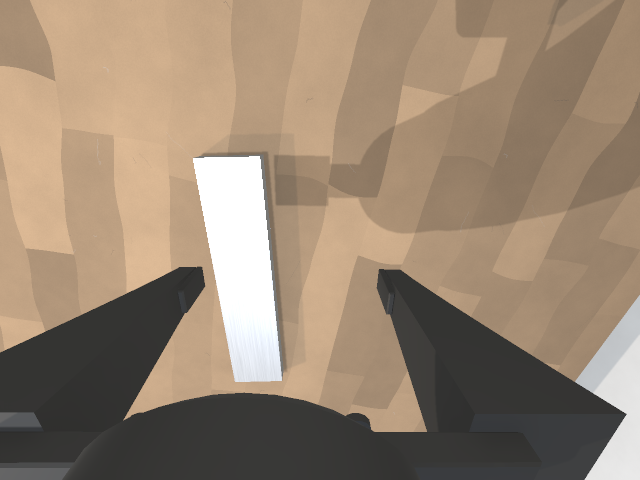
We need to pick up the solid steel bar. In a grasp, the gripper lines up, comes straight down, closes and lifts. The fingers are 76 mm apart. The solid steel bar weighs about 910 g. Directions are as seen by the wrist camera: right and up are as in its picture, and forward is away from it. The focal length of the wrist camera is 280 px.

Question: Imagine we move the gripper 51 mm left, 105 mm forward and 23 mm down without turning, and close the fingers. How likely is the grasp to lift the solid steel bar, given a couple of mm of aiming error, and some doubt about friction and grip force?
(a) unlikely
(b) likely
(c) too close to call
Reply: c
